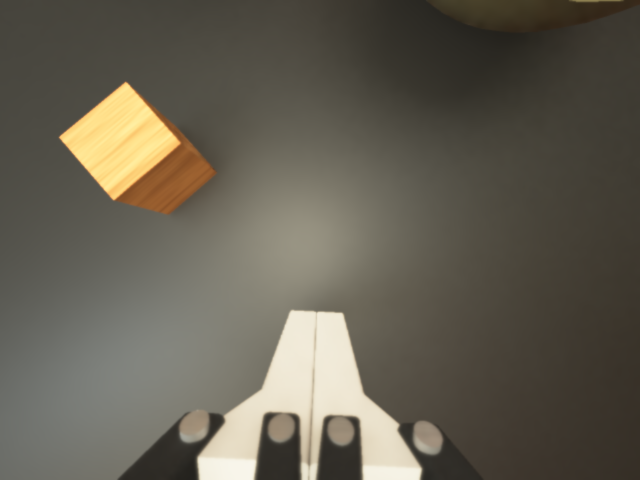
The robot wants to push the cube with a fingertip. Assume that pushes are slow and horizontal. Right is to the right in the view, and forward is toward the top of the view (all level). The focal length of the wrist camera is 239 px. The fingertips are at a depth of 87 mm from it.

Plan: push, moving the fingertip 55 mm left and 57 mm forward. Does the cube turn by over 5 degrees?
No.
